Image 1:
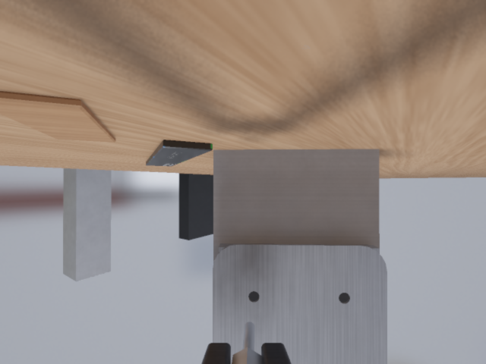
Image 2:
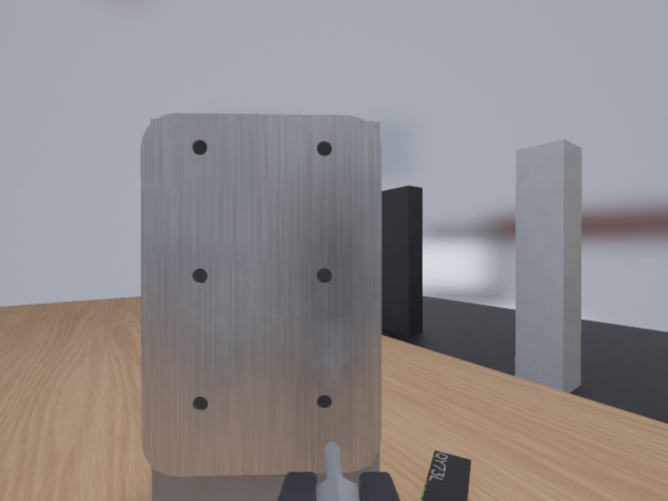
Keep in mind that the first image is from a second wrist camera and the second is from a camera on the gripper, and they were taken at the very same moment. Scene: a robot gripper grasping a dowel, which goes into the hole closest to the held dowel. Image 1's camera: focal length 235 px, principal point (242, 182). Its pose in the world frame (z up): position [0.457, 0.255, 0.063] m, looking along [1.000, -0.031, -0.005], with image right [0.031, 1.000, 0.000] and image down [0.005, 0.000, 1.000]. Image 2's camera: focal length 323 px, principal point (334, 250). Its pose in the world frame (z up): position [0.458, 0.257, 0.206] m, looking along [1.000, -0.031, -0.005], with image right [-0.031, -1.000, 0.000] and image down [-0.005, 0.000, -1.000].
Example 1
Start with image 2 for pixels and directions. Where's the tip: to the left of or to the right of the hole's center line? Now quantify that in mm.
right, 3 mm

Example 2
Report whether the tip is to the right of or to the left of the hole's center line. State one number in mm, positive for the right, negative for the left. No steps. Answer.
+3

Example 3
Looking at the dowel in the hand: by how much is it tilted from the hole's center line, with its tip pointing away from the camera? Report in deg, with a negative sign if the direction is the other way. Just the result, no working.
+1

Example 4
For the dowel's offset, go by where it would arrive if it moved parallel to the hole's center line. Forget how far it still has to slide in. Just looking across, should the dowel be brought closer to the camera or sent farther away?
closer

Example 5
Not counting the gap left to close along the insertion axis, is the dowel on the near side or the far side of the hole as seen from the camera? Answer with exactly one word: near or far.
far
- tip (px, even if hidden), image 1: (249, 326)
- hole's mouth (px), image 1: (253, 296)
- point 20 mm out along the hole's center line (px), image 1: (254, 314)
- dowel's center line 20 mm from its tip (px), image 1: (248, 356)
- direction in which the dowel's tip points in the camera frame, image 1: [0.06, -0.02, 1.00]
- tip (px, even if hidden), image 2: (331, 448)
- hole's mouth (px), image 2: (324, 402)
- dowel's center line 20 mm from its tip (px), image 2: (335, 487)
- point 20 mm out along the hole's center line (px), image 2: (324, 426)
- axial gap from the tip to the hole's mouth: 32 mm
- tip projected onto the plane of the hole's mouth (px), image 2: (330, 404)
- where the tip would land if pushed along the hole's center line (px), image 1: (249, 294)
